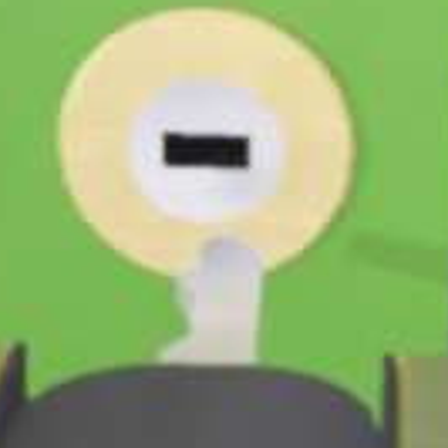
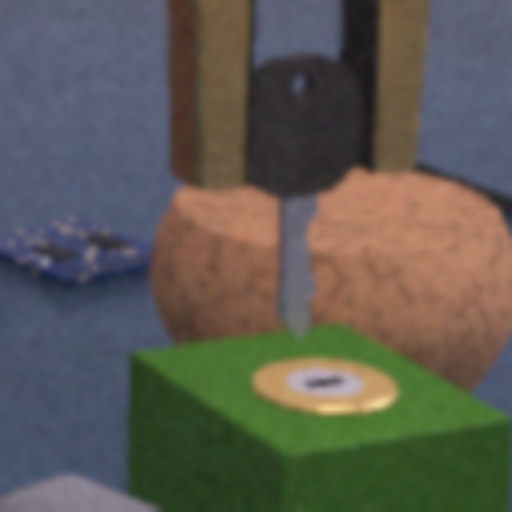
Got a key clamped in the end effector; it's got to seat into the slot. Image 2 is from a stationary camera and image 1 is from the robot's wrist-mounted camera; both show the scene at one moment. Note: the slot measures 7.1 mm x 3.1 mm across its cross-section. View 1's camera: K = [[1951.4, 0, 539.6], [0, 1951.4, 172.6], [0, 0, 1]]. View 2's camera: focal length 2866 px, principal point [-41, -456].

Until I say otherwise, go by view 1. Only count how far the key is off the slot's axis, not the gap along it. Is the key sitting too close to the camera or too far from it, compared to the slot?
Too far

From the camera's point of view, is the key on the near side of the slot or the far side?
The far side.

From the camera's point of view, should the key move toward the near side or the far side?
Toward the near side.

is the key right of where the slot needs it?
yes

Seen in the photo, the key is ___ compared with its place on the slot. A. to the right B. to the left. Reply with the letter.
A

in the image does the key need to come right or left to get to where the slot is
left
